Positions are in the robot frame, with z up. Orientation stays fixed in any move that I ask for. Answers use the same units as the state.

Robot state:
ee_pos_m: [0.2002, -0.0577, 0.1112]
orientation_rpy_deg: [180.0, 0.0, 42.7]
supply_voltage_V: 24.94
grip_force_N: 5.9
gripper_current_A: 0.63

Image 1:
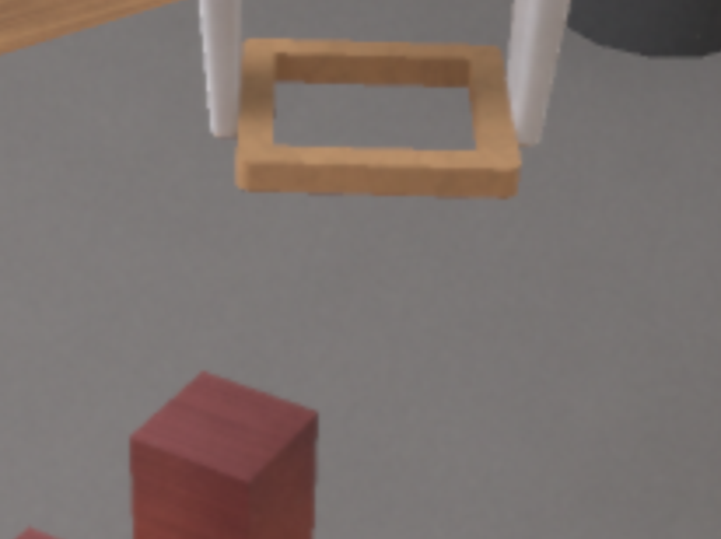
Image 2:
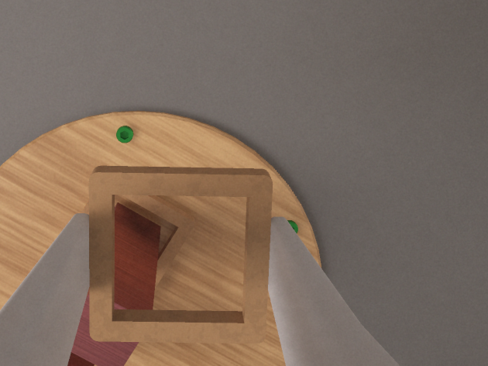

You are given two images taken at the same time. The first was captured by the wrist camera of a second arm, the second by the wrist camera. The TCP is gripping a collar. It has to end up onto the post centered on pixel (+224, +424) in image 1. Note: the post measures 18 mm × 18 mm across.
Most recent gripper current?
0.63 A
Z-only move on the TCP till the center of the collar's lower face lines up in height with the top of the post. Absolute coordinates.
[0.2002, -0.0577, 0.0870]
